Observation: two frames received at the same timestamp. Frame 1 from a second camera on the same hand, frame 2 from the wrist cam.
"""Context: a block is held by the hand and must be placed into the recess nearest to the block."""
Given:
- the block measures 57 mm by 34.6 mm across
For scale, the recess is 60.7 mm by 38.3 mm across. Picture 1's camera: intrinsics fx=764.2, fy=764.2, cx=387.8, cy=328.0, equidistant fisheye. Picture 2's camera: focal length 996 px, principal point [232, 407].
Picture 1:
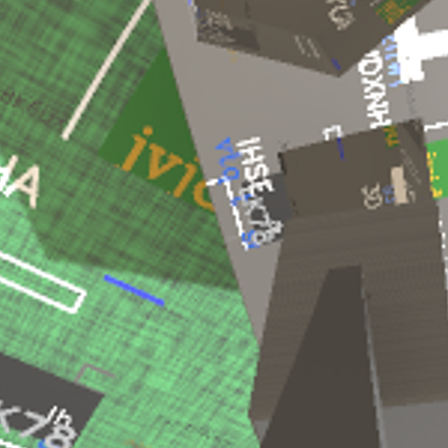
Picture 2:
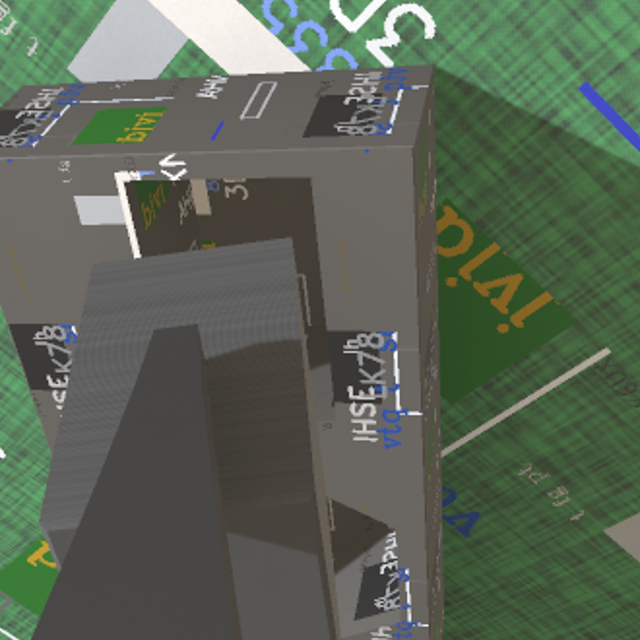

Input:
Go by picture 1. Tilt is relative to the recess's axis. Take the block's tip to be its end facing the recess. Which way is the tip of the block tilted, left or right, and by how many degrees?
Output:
Right, 14 degrees
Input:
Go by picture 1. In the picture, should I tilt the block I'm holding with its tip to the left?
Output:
Yes
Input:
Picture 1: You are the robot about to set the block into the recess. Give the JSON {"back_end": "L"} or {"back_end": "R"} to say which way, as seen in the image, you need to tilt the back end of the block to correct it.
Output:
{"back_end": "R"}
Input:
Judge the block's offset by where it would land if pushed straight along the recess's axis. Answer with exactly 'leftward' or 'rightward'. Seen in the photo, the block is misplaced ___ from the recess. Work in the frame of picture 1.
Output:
leftward
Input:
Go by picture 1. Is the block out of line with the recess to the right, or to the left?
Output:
left
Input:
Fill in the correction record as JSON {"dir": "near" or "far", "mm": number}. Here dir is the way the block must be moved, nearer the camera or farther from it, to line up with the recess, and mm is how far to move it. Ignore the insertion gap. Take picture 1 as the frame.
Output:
{"dir": "near", "mm": 3}
